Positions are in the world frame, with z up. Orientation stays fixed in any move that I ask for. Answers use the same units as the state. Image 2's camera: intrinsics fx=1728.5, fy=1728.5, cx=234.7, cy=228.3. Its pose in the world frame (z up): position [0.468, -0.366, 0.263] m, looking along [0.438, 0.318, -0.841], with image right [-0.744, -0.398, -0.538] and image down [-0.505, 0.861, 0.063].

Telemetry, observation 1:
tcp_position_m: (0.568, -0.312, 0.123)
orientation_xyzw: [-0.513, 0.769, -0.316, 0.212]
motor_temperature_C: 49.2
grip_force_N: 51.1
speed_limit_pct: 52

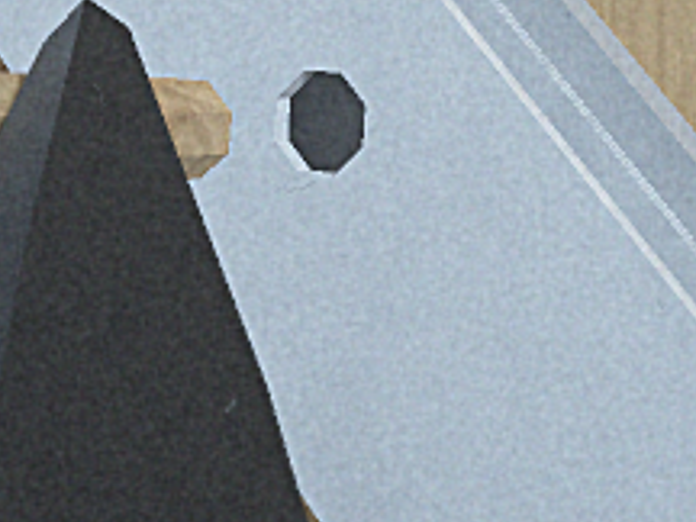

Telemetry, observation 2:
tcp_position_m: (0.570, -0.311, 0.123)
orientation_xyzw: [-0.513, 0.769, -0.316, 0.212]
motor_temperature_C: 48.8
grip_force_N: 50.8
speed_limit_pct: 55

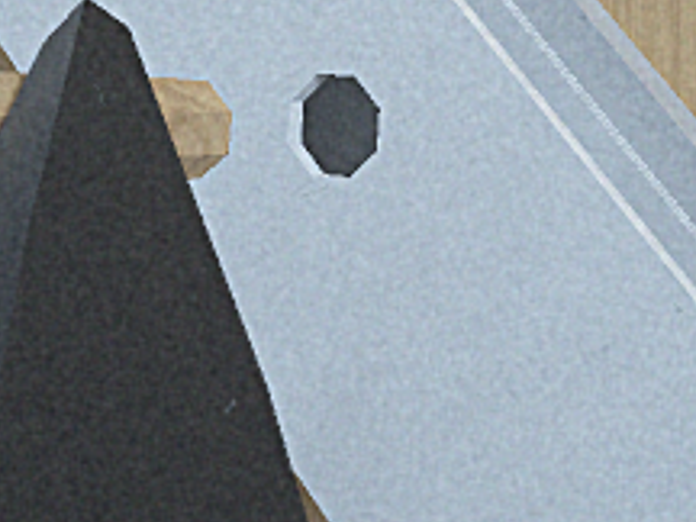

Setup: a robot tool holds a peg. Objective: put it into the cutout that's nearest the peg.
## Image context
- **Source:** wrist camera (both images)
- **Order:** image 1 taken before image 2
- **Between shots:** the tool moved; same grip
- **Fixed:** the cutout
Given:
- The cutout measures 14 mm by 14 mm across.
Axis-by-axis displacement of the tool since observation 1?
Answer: (0.002, 0.001, 0.000)
